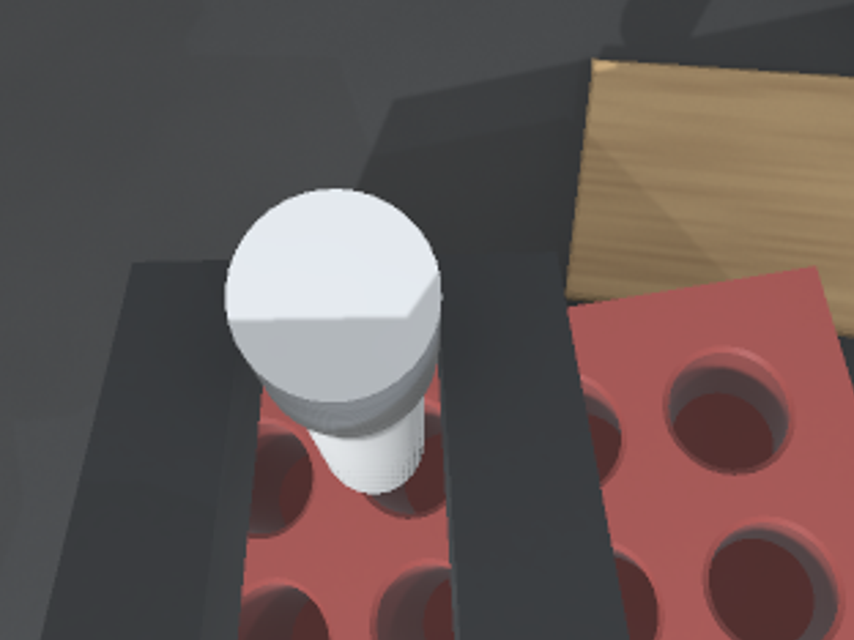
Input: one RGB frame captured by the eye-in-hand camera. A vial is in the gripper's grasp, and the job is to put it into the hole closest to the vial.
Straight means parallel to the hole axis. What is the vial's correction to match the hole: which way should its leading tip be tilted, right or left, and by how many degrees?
Right, 11 degrees
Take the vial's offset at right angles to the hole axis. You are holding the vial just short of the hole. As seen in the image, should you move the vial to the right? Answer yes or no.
Yes
